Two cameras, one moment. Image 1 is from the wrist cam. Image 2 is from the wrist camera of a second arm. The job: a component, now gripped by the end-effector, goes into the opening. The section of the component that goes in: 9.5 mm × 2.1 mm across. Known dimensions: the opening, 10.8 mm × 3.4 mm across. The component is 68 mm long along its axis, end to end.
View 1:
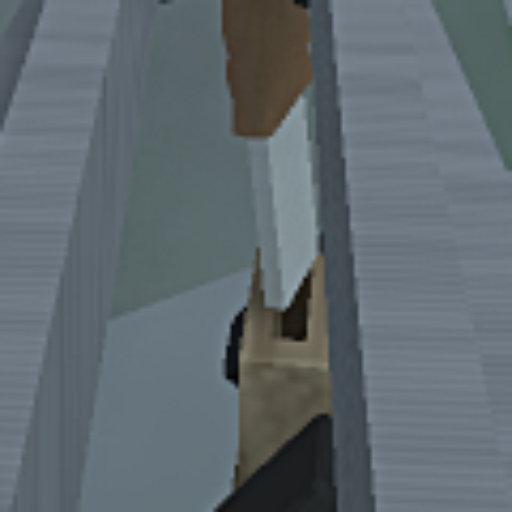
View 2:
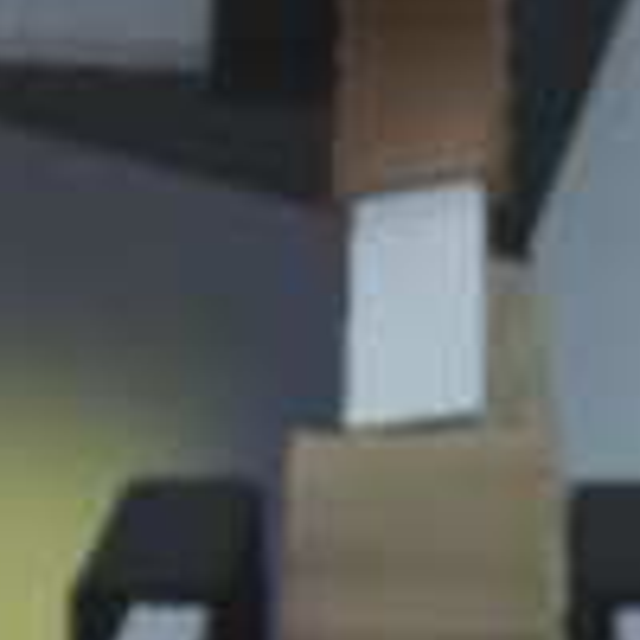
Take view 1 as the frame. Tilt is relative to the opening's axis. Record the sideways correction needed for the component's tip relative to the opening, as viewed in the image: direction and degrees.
Left, 6°

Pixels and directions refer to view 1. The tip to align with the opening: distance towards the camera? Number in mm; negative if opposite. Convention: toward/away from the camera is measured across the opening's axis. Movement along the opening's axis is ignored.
0.0

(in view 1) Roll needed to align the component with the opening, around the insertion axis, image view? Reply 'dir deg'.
ccw 17
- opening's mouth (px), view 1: [292, 302]
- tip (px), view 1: [293, 279]
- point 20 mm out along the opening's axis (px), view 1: [293, 119]
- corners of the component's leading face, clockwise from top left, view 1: [300, 250], [317, 253], [285, 310], [266, 306]
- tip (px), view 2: [416, 426]
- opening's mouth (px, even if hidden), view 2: [417, 460]
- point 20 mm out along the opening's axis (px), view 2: [419, 207]
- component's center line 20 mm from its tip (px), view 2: [420, 192]
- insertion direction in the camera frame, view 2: [-0.02, 0.85, -0.52]
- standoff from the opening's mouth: 2.5 mm
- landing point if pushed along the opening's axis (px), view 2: [416, 460]
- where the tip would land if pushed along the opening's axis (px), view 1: [292, 302]
